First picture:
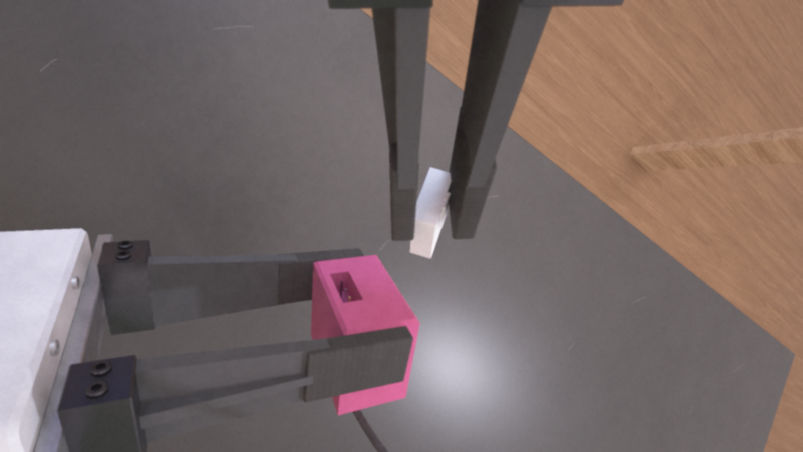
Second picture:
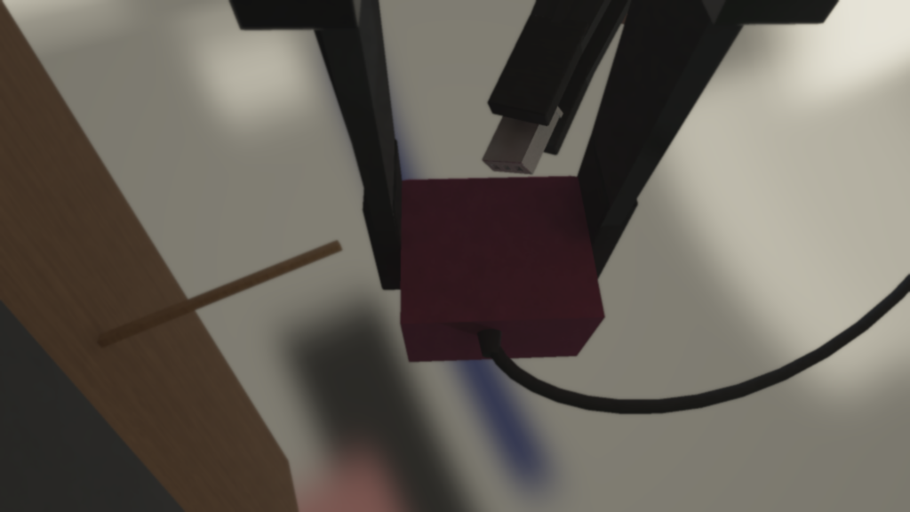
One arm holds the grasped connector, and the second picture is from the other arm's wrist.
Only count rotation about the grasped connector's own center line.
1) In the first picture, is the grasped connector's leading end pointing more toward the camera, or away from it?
Away

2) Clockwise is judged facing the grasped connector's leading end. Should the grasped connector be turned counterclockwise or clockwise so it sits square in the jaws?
Clockwise

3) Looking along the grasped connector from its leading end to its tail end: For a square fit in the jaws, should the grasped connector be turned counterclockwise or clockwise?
Clockwise
